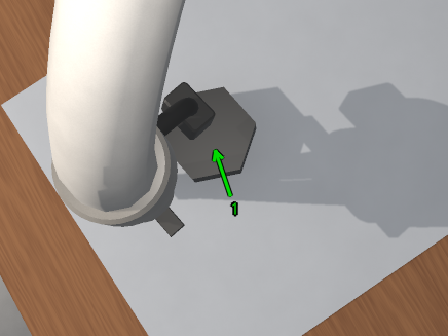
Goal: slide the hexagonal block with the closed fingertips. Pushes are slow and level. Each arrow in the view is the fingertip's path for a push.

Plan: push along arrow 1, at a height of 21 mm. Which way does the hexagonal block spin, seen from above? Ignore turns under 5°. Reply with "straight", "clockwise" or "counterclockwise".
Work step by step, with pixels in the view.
The push goes from (230, 195) to (215, 151).
In the view, it goes mostly up.
The center of mass is at (209, 135).
The push's line passes through the center of mass.
Pushing up, through the center of mass, slides it with almost no turn.
Answer: straight
